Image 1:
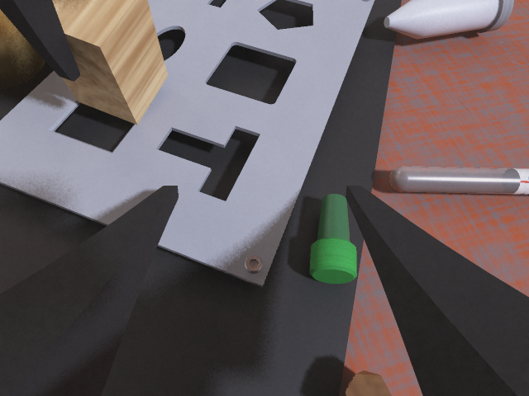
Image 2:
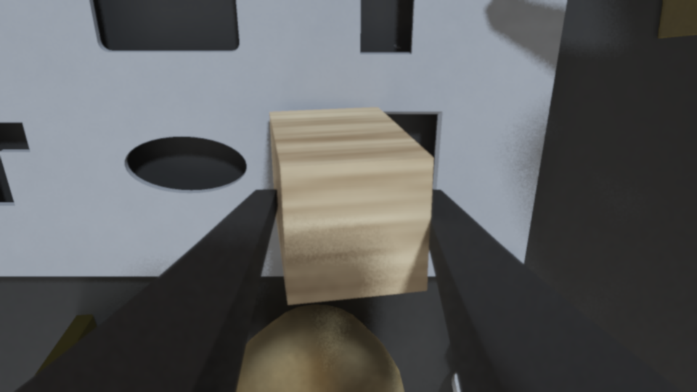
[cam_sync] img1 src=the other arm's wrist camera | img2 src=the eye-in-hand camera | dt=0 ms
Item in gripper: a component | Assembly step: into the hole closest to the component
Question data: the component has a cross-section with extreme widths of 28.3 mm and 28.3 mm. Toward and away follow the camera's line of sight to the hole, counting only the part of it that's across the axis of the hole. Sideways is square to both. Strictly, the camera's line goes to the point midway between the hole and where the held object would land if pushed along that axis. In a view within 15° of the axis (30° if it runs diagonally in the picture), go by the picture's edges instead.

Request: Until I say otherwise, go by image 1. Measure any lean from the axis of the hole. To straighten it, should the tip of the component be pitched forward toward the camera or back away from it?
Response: The tip should be pitched forward toward the camera.
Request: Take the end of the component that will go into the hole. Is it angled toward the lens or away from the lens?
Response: Away from the lens
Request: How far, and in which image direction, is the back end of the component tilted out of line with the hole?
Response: 4.2° to the left
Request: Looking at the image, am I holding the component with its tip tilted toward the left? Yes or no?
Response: No
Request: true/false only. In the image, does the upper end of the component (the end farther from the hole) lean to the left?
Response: true
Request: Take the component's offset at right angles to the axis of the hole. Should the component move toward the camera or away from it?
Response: toward
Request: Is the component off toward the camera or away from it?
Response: away
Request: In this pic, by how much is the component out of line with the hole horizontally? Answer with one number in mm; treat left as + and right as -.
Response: -13.4 mm
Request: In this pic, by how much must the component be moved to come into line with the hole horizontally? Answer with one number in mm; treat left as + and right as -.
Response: +13.4 mm
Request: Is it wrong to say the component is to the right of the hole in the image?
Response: No
